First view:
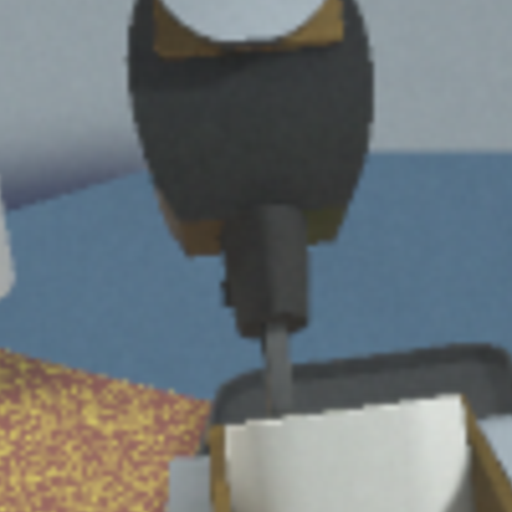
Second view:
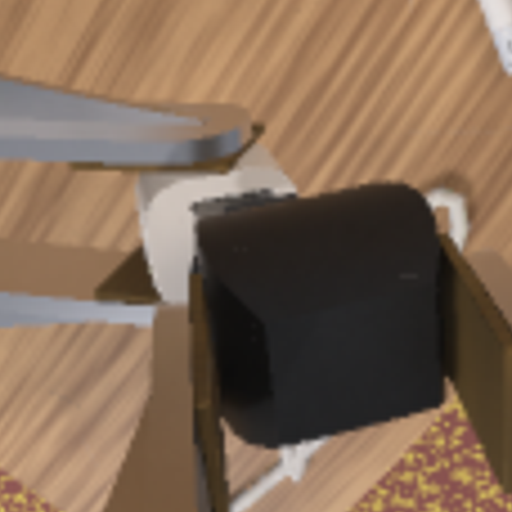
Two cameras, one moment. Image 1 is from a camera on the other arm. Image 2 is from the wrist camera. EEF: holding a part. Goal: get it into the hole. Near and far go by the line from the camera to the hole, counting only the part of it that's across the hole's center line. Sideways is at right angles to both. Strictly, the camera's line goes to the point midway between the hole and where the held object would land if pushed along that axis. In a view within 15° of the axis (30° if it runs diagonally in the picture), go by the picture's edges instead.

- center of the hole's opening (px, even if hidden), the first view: [283, 424]
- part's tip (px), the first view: [281, 414]
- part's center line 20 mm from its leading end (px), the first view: [266, 263]
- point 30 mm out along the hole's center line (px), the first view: [257, 192]
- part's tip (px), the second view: [260, 206]
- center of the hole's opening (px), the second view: [234, 207]
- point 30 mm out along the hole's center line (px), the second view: [270, 275]
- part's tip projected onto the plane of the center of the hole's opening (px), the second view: [258, 203]
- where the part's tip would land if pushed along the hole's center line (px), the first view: [283, 426]

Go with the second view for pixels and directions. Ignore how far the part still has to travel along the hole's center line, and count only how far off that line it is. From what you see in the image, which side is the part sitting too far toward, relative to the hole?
The right

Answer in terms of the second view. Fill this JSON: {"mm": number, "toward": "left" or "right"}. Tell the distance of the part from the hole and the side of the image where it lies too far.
{"mm": 4, "toward": "right"}

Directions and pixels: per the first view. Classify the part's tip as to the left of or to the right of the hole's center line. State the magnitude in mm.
0 mm

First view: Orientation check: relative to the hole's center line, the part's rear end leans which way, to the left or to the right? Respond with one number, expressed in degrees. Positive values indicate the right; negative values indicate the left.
0
